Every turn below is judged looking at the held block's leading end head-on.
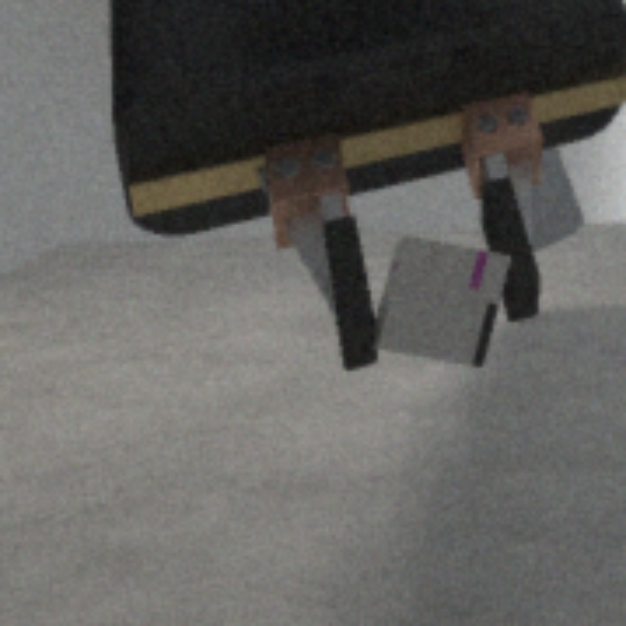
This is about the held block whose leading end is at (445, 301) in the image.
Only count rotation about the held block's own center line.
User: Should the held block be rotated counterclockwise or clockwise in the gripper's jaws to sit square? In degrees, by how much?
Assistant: counterclockwise, 25°
